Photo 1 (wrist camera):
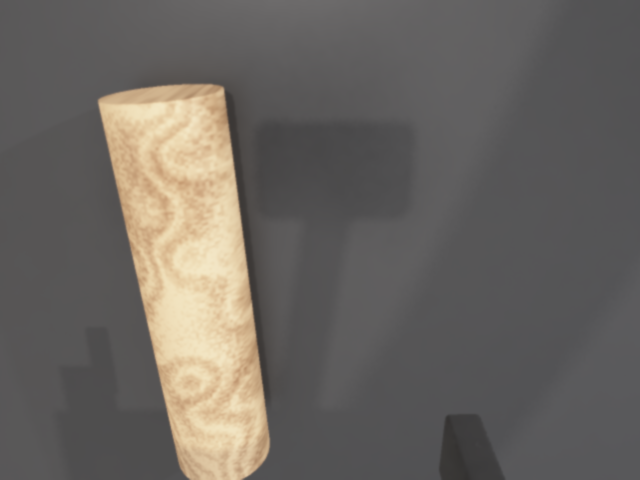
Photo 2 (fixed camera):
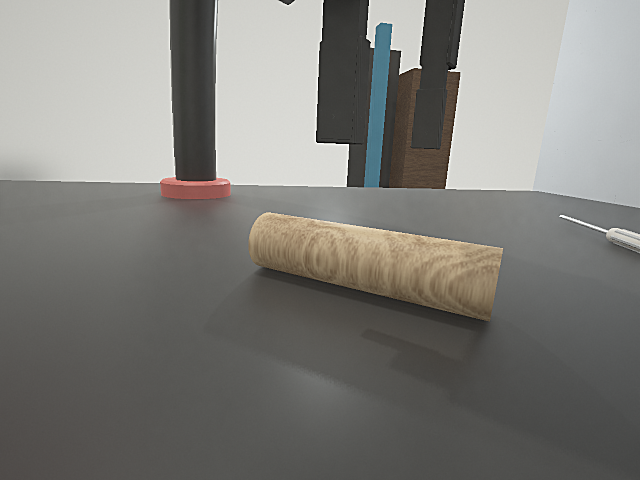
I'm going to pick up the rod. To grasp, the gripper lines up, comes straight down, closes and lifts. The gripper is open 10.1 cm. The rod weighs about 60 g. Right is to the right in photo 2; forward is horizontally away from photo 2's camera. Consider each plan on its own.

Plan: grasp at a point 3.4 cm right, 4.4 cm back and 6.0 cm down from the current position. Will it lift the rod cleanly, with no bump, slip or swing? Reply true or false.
true

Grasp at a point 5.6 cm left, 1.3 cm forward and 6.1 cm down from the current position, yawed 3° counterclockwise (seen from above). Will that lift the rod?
Yes

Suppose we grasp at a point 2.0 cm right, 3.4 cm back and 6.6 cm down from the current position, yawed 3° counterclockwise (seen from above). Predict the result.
It's held firmly, and lifts cleanly.

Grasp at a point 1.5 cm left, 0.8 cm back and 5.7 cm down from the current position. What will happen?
It's held firmly, and lifts cleanly.

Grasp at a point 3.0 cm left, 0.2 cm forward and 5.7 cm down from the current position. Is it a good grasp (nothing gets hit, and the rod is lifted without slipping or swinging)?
Yes

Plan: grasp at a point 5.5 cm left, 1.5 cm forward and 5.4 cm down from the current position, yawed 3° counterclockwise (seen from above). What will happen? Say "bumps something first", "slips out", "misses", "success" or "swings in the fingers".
success
